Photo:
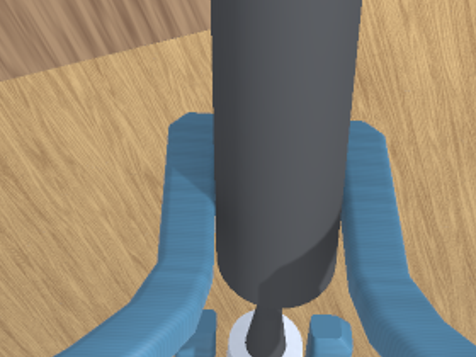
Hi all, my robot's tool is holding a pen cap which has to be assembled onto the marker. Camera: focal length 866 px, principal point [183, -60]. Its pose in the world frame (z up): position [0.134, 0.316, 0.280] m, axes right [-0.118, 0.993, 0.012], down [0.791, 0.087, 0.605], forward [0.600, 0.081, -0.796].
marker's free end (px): [268, 308]
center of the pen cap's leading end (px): [275, 256]
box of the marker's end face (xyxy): [256, 296, 281, 320]
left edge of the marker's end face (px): [256, 306]
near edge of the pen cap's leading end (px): [270, 310]
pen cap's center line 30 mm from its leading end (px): [284, 35]
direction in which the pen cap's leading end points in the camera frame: [0.04, 0.83, 0.55]
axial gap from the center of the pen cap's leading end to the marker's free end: 9.5 mm
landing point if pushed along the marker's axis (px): [270, 308]

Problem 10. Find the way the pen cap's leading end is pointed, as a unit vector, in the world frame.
[0.99, 0.15, 0.06]

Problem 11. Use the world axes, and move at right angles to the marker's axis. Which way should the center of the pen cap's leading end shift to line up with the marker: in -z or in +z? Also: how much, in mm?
0.0 mm

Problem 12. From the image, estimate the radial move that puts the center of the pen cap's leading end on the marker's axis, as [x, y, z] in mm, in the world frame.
[0.0, -0.2, 0.0]

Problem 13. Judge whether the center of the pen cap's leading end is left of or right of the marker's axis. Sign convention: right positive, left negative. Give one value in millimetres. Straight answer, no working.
0.2

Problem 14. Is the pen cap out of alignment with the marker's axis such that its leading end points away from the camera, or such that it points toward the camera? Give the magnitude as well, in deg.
toward, 1 degree
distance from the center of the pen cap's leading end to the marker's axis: 0.2 mm
